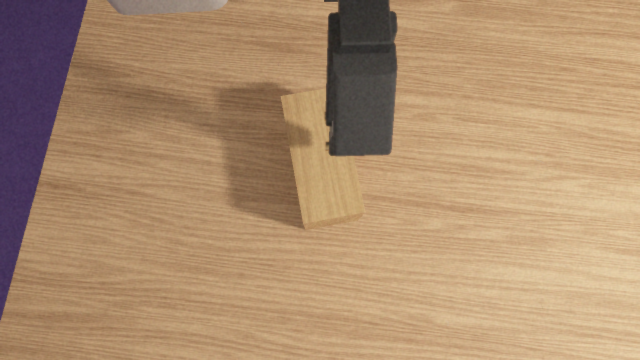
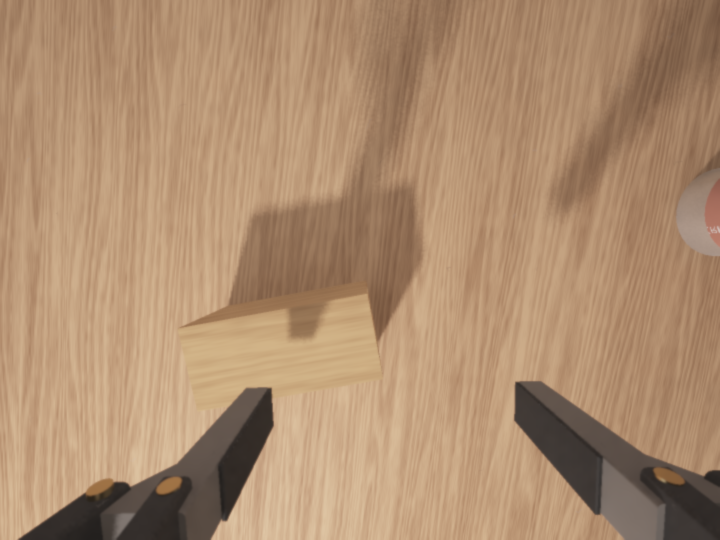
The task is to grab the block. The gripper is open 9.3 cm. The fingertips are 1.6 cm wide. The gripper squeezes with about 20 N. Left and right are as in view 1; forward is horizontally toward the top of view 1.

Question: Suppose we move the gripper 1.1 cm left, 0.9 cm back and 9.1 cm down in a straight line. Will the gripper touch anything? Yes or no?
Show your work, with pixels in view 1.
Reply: Path of the gripper's tip: (338, 66) to (320, 128)
Height above the table: 7.4 cm to -1.7 cm
After 2.4 cm, a finger hits the block at (347, 151).
Answer: Yes
